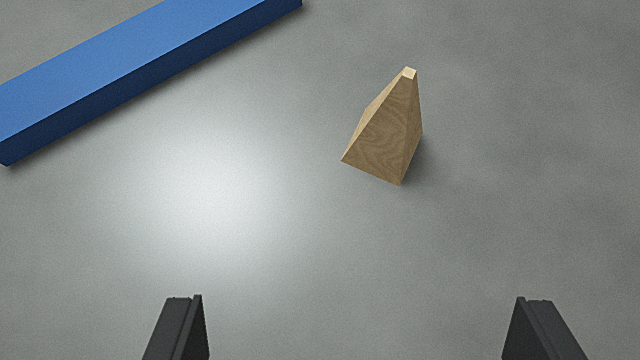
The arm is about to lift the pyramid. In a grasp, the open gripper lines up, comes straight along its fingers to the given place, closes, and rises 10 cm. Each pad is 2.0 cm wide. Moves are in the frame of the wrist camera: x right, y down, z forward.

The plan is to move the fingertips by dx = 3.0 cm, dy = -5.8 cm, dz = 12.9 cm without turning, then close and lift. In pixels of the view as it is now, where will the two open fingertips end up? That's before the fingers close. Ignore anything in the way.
(325, 133) and (466, 134)

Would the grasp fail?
No
